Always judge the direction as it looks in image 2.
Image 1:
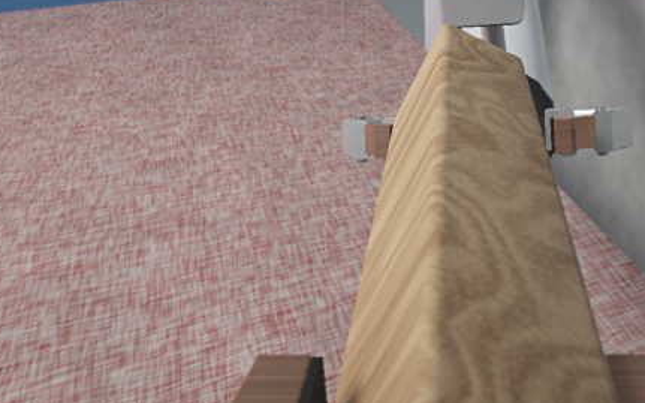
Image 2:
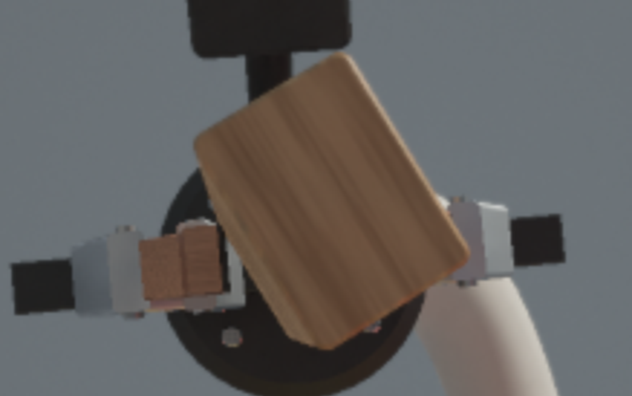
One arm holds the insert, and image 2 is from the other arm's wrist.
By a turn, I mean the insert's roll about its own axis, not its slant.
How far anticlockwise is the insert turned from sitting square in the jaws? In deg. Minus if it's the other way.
26.5
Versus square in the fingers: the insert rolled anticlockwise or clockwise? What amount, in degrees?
26.5° anticlockwise
